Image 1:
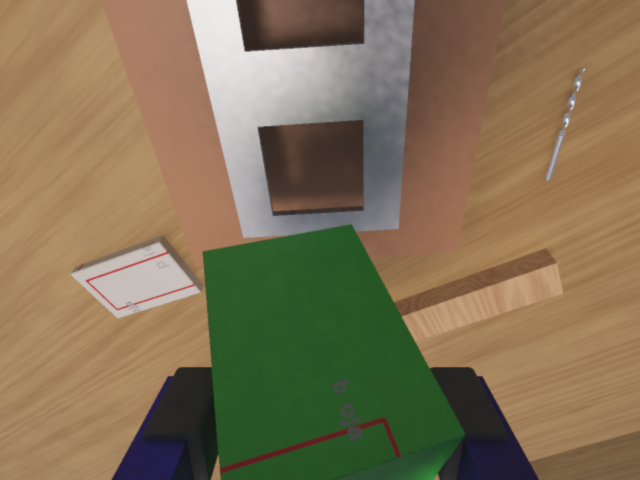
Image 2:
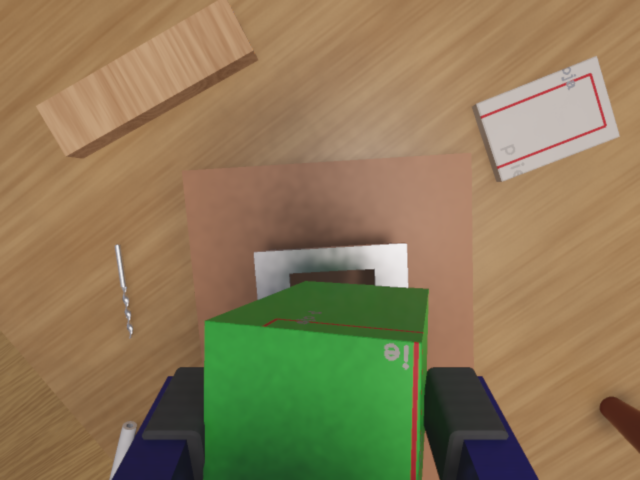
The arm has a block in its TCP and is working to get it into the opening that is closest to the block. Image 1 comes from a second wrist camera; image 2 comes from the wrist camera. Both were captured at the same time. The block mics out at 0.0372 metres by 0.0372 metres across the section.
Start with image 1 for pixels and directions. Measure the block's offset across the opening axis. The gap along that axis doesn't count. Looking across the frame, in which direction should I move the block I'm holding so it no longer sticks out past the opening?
To the right.
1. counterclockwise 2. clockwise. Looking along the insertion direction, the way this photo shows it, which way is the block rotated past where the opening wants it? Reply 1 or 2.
2
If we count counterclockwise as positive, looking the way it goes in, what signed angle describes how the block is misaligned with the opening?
-4°
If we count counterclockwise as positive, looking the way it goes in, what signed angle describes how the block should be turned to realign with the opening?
4°
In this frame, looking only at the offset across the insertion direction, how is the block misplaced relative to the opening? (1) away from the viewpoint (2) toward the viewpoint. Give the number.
1
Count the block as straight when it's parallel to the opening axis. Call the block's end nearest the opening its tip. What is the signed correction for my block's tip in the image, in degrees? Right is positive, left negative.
16°
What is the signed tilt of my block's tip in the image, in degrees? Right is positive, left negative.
-16°
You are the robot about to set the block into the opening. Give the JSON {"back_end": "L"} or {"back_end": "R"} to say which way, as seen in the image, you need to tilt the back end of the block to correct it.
{"back_end": "L"}
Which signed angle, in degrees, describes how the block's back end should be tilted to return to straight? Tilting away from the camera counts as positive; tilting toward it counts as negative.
-5°
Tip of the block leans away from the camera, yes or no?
No
